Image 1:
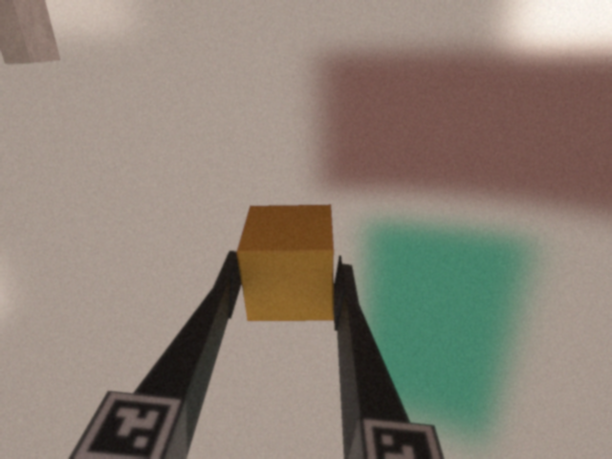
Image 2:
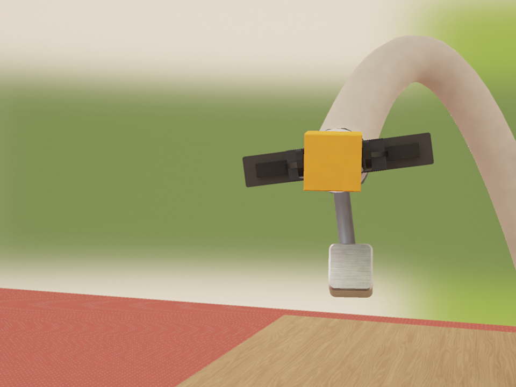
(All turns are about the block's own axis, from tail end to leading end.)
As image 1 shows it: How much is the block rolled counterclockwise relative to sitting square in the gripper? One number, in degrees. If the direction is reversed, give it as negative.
+8.4
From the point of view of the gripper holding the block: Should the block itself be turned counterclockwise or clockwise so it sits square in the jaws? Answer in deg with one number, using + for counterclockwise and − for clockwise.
-8.4
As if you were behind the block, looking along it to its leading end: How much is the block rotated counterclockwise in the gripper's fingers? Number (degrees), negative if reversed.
+8.4
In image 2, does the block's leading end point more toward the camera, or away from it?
Toward
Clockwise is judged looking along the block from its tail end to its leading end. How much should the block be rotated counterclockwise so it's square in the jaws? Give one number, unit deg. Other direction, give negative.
-8.4
